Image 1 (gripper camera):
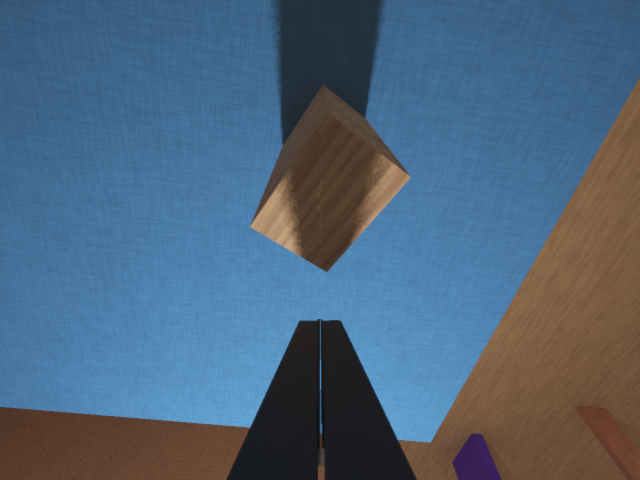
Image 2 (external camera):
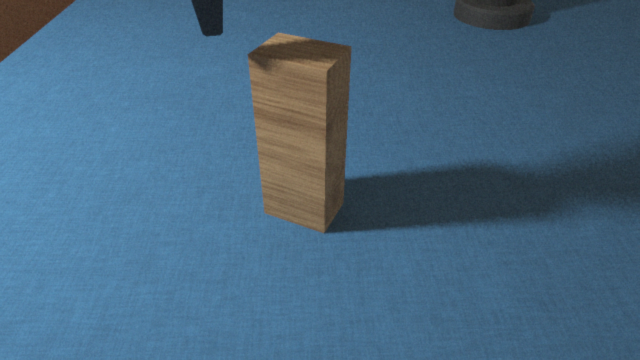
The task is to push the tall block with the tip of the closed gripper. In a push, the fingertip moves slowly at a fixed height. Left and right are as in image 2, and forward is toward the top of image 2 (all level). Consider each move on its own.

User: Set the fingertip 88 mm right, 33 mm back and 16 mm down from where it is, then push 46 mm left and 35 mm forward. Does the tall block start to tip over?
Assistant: Yes.

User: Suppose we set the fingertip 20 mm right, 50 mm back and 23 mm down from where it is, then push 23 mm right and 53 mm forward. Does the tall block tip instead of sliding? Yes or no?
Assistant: Yes

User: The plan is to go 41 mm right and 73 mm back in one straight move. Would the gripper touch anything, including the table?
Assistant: No

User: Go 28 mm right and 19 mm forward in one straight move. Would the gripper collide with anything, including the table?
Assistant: No.
